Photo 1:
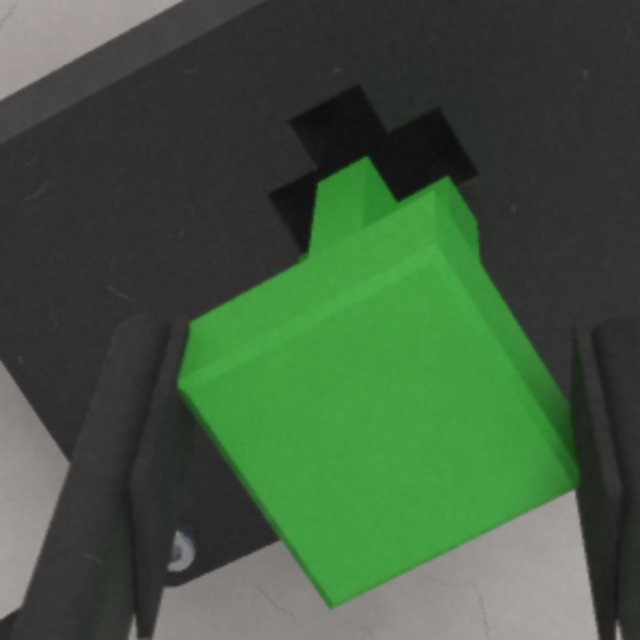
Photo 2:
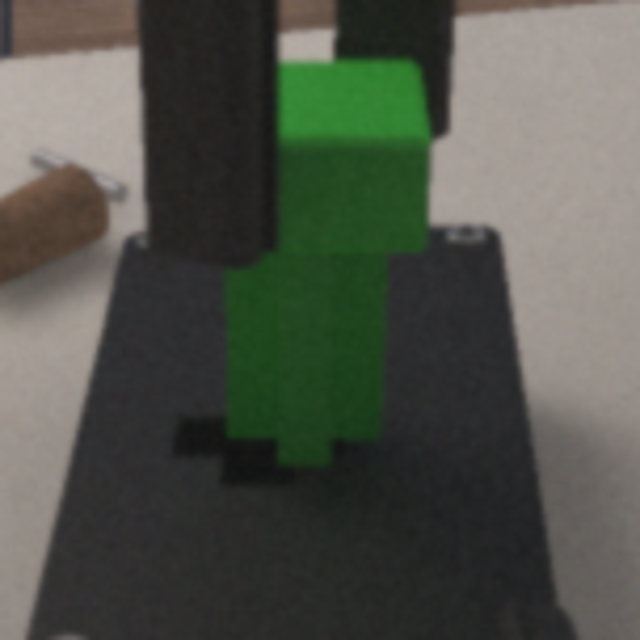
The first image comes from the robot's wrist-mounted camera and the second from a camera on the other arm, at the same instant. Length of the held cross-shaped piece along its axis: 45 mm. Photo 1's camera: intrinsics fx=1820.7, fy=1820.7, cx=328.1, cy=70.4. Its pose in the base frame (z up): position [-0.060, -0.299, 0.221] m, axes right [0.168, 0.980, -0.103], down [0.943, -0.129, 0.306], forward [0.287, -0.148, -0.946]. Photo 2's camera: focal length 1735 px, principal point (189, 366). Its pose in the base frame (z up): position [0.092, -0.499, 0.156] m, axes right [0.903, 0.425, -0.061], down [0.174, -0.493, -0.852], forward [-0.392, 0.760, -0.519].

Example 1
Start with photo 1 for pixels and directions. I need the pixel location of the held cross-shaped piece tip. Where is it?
(387, 239)
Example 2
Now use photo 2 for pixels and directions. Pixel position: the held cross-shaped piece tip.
(304, 425)
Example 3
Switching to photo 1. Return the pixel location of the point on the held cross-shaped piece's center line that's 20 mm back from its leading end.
(384, 317)
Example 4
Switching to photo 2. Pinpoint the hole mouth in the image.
(261, 435)
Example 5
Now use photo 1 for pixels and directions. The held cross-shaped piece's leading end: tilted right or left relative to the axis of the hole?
Left
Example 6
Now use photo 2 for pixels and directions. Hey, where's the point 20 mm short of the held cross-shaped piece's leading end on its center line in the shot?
(306, 286)
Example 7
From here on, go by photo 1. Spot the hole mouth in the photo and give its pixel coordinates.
(372, 186)
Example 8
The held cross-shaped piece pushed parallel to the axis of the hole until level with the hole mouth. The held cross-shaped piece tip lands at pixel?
(388, 231)
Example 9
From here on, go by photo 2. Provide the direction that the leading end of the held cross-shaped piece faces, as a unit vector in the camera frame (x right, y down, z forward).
[0.02, 0.88, 0.48]
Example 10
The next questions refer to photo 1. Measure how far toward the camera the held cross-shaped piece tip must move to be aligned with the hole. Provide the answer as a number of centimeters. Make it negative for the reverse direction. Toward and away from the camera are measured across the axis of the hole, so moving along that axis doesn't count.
0.50
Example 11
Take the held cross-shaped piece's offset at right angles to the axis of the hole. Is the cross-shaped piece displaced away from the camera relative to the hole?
Yes
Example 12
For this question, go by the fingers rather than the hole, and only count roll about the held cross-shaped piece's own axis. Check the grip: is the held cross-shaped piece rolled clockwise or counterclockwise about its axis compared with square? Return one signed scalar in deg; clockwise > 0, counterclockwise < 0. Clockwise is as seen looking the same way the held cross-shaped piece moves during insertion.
-31
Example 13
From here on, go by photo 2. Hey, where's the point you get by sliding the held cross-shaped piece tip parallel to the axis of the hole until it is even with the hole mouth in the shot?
(304, 439)
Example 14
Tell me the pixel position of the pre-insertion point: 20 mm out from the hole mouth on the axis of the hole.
(255, 302)
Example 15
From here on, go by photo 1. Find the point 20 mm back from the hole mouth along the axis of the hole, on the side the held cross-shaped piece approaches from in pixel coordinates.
(356, 257)
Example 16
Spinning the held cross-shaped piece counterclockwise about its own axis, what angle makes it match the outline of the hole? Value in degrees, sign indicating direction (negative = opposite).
-1
